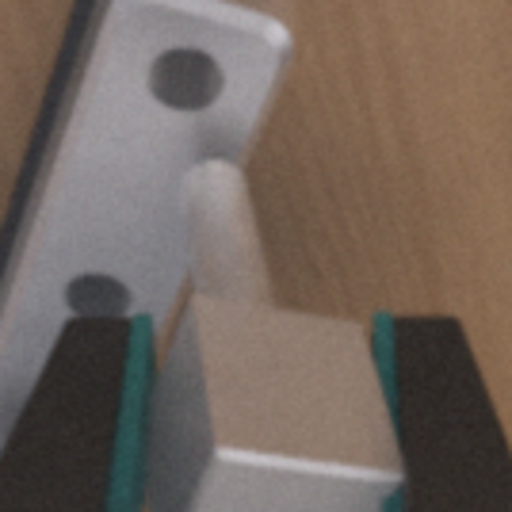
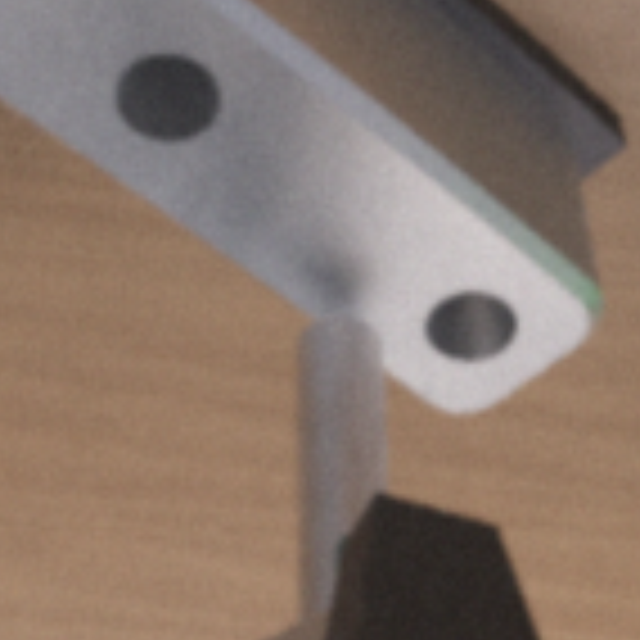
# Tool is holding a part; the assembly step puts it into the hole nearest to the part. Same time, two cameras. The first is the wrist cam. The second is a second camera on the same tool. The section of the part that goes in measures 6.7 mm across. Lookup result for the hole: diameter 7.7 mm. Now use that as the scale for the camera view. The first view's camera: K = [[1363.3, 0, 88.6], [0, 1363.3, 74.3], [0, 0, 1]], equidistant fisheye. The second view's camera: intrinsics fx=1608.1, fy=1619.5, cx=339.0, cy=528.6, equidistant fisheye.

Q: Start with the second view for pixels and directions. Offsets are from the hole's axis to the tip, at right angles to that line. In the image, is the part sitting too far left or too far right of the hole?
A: Left
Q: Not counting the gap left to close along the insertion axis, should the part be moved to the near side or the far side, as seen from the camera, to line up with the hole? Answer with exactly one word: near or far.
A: far
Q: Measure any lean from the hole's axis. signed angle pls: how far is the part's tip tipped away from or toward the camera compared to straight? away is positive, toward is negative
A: -10°
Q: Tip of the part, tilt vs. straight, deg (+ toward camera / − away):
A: 10°
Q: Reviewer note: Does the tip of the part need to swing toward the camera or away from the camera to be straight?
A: The tip needs to swing 10° away from the camera.
